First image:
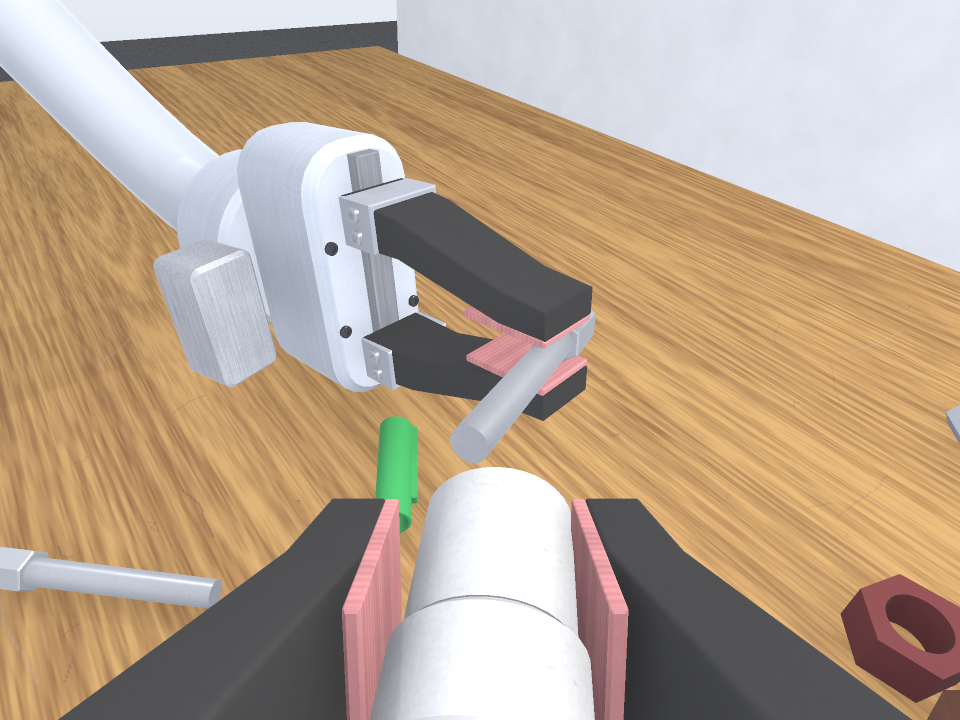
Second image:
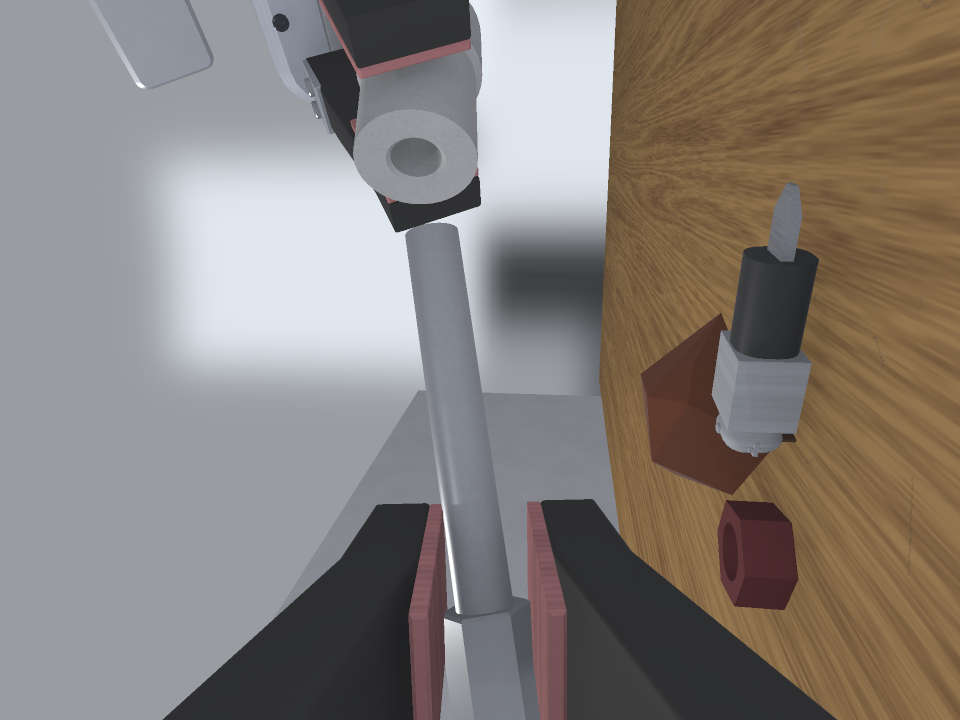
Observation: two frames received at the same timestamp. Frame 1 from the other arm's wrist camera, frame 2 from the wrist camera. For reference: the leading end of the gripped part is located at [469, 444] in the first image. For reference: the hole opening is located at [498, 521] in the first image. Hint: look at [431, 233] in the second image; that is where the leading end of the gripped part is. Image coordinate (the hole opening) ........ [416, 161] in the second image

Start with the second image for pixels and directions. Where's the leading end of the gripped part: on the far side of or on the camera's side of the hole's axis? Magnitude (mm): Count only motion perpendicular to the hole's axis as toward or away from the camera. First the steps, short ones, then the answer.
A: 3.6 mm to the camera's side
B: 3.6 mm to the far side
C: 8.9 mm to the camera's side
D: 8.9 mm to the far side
The second image: tip at [431, 233], hole at [416, 161]
The first image: tip at [469, 444], hole at [498, 521]
Let g be the gap along the axis, d the offset away from the second image's camera, and s the offset to the right in the second image
s ≈ 3.5 mm
In the second image it looks 12.0 mm out along the axis: 0.69 g + 0.72 d - 0.01 s = 12.0
In the first image it looks -8.0 mm across the axis (right is positive): 0.98 d + 0.2 s = -8.0
Solving: g = 26.7 mm, d = -8.9 mm
So: C
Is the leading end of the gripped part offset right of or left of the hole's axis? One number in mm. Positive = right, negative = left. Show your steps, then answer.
Tip at [431, 233], hole at [416, 161]
Gap along the axis ≈ 26.6 mm
Pushed straight in, it lands at [434, 128]
Its miss has a component of 16.9 px right
Scale that way ≈ 4.9 px/mm
Offset = 16.9 / 4.9 = 3.4 mm
So: 3.4
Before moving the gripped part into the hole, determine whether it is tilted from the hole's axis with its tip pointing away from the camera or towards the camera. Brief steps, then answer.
If it were straight, the gripped part would be seen about 50° from end-on
It's seen about 69° from end-on
Its rear end leans 69 - 50 = 19° away from the camera, so its tip points towards the camera
So: towards
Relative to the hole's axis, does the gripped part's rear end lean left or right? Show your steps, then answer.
Tip at [431, 233]
50 mm back along its center line: [472, 518]
If it were straight, that would be at [425, 514]
The difference has a component of 53.0 px right
At about 6.54 px/mm, that's 53.0 / 6.54 = 8.1 mm
Its rear end leans asin(8.1 / 50) = 9° that way, so its tip points left
So: right
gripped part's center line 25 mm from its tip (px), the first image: [510, 396]
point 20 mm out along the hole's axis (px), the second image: [413, 235]
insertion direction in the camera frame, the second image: [-0.02, -0.88, 0.47]
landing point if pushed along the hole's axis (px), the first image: [454, 537]
